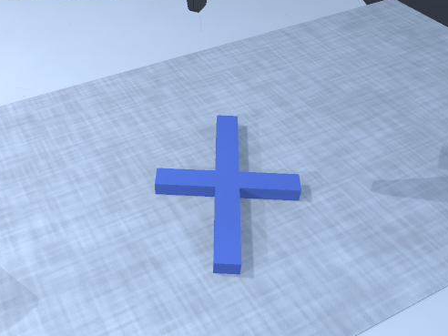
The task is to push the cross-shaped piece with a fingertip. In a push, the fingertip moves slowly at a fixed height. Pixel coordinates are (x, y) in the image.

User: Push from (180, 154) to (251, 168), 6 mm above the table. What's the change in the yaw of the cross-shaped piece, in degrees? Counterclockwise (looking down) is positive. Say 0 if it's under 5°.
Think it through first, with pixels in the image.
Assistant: In the image, it goes mostly right.
The center of mass is at (226, 184).
The push's line passes above the center of mass.
Pushing right, above the center of mass, turns it clockwise.
Answer: -23
